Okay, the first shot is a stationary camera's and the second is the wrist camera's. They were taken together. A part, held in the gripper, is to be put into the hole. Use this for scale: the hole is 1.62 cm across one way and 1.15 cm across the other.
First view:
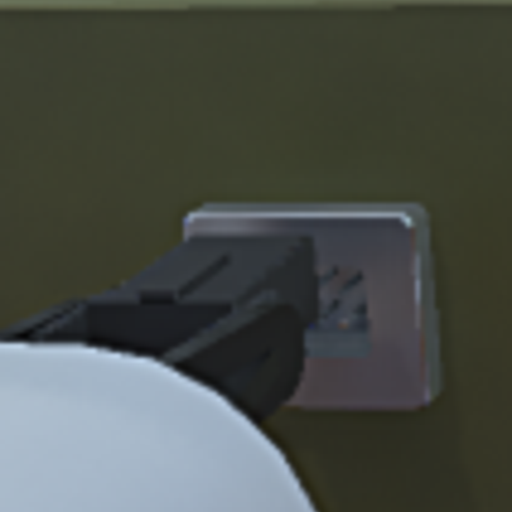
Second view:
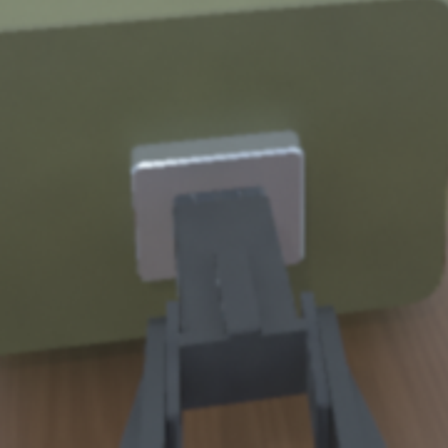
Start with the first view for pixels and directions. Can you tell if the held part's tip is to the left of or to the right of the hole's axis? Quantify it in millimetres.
left, 1.1 mm
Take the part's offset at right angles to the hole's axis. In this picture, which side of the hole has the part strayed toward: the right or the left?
It has strayed toward the left.
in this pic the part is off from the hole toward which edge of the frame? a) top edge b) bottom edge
a
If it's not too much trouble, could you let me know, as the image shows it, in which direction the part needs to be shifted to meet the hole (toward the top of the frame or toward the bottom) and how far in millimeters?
Toward the bottom of the frame, 8.2 mm
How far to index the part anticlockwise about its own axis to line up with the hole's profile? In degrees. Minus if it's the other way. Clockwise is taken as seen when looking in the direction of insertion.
0
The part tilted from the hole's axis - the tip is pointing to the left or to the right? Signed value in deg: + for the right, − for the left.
0
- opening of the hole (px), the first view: (304, 313)
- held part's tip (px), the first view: (255, 277)
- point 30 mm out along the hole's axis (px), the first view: (210, 392)
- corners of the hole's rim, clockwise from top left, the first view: (237, 268), (363, 268), (372, 358), (246, 357)
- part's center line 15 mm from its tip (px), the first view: (208, 314)
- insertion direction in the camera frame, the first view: [0.16, -0.24, 0.96]
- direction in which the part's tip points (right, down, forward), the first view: [0.15, -0.24, 0.96]
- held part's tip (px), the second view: (221, 226)
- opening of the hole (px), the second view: (220, 217)
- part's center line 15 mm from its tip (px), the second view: (233, 296)
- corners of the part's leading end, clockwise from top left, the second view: (171, 204), (269, 193), (270, 248), (174, 259)
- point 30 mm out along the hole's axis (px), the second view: (241, 356)
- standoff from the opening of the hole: 12.0 mm
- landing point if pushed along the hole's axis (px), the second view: (214, 178)
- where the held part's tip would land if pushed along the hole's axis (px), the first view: (292, 248)
